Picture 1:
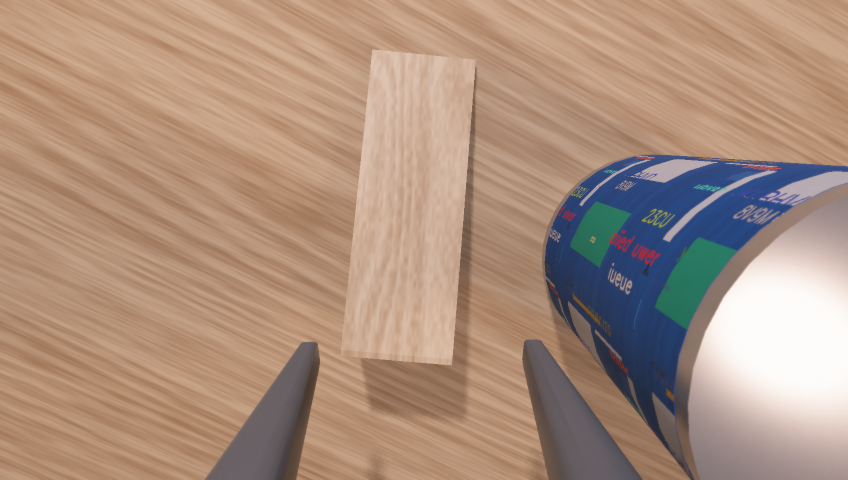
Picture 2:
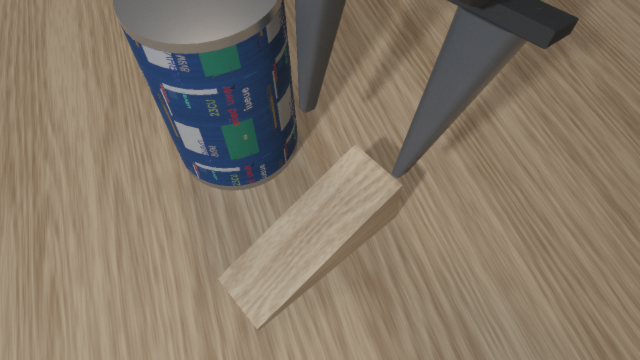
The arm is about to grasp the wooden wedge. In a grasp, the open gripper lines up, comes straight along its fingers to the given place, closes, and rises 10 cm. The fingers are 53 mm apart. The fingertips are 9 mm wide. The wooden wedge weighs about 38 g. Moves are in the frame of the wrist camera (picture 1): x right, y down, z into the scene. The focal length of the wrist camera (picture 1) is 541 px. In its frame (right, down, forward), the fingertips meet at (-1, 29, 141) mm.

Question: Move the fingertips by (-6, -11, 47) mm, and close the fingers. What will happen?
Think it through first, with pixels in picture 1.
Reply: Open fingertips: (328, 291) and (481, 290)
Their height above the table: 12 mm
Way in: clear.
The fingers overlap it by 24 mm from their tips.
Width at the pads: 35 mm
Once gripped, the pads press on it about 5° from head-on.
Weight: about 38 g
Center of mass: (407, 239)
The pads can hold that.
Answer: It's held firmly, and lifts cleanly.
